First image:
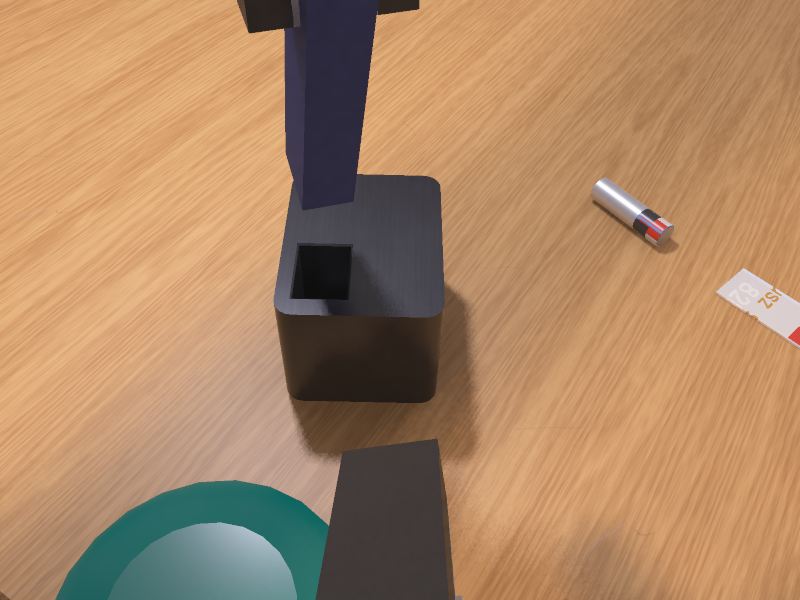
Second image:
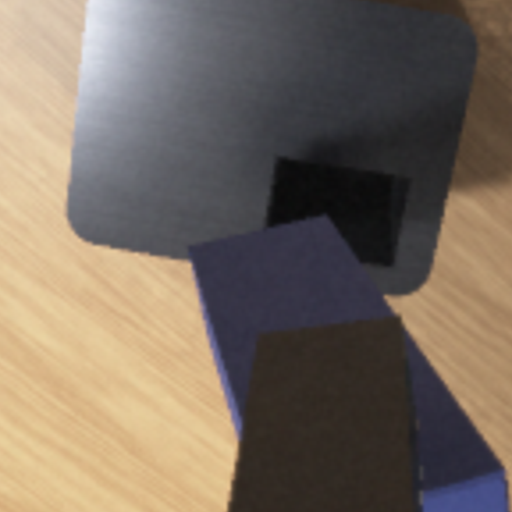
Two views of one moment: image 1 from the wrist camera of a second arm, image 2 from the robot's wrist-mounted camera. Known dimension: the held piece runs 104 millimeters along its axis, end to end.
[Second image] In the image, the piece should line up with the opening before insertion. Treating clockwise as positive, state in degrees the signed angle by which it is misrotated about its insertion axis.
-19°
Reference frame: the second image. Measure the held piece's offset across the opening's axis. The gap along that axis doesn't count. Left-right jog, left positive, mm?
-13.7 mm
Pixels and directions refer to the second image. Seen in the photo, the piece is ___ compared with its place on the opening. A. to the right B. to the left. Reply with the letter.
B
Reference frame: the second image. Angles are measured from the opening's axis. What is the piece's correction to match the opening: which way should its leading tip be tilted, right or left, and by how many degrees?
Right, 13 degrees
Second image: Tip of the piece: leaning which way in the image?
Left
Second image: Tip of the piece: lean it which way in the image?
Right
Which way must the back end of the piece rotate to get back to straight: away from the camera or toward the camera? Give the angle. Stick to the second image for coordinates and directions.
Away from the camera, 6°
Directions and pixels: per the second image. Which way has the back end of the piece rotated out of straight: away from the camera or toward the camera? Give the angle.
Toward the camera, 6°
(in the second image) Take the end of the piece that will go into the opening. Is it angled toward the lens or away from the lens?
Away from the lens
